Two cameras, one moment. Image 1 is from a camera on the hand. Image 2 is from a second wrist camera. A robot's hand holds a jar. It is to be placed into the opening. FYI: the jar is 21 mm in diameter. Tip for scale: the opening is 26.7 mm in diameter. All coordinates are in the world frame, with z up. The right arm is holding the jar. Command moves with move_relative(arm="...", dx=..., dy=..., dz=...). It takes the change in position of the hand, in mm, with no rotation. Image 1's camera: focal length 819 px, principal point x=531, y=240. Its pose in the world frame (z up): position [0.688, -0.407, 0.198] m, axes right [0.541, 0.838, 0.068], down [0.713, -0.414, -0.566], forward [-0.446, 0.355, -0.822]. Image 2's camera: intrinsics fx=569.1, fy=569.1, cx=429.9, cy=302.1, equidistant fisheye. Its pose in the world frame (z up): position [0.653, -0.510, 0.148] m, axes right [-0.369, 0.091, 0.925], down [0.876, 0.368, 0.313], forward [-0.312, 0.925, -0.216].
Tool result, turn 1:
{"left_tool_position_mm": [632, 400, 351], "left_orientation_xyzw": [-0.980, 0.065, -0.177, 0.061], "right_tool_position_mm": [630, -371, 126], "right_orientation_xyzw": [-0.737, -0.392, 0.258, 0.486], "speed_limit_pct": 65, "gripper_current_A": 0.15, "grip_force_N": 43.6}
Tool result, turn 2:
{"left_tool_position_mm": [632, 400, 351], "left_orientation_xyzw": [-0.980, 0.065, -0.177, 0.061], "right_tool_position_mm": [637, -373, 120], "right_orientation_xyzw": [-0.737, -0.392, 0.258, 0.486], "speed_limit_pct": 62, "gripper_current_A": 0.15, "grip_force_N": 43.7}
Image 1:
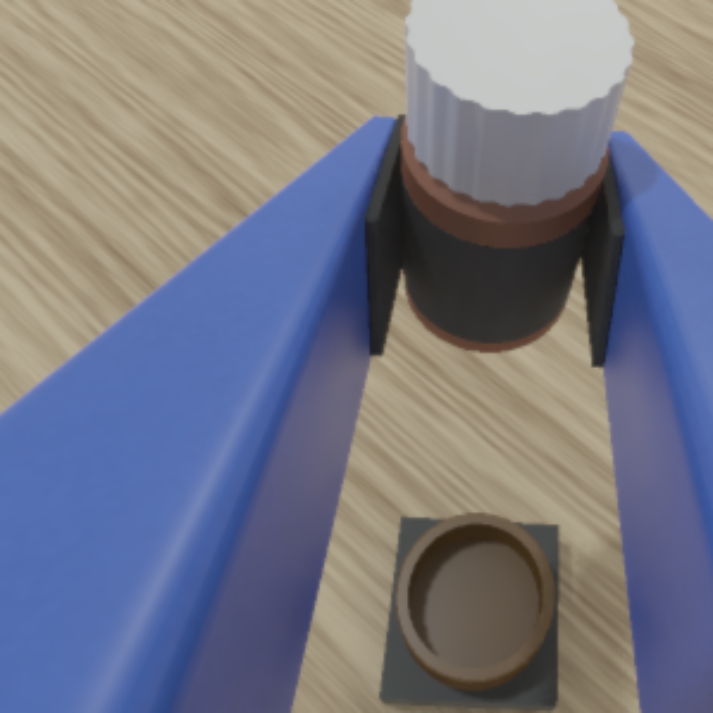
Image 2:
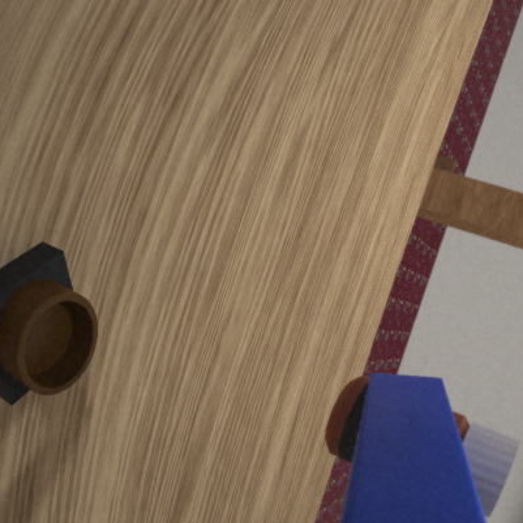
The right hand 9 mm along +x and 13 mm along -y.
move_relative(arm="right", dx=9, dy=-13, dz=0)
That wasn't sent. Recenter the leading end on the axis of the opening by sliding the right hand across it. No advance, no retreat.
move_relative(arm="right", dx=17, dy=-11, dz=0)
